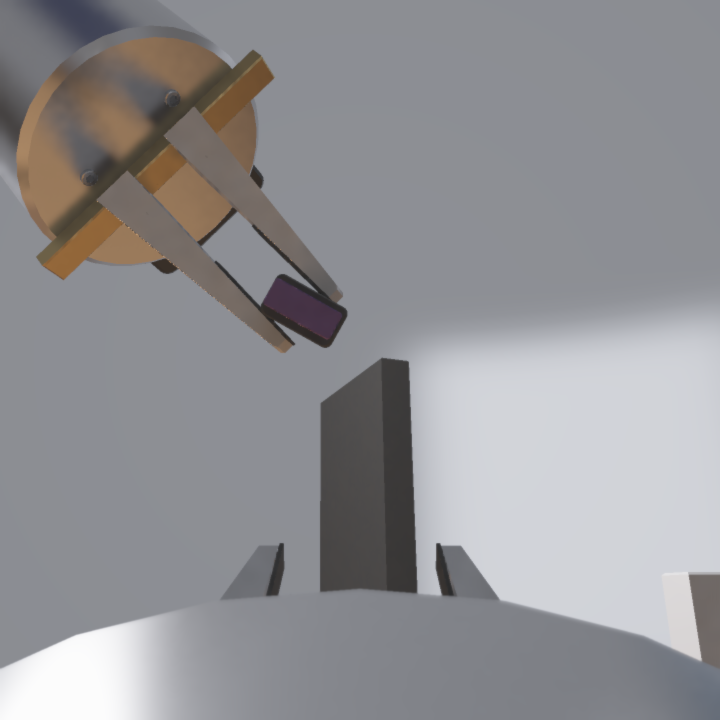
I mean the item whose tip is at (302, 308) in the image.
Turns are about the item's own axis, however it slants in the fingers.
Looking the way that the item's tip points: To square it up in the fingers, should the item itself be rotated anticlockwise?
Yes

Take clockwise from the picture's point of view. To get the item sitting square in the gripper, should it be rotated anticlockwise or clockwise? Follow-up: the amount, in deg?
17° clockwise
